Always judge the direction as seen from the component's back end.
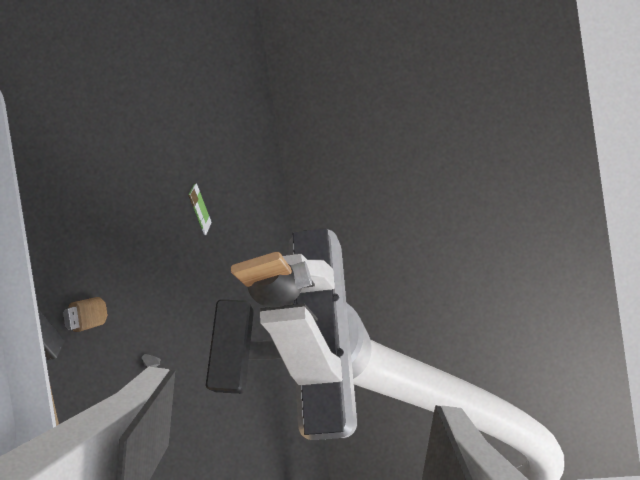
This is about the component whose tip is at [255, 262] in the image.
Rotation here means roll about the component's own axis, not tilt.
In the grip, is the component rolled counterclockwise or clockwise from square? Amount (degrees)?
10.4° clockwise

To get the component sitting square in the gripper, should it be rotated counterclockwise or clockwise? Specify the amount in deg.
10.4° counterclockwise
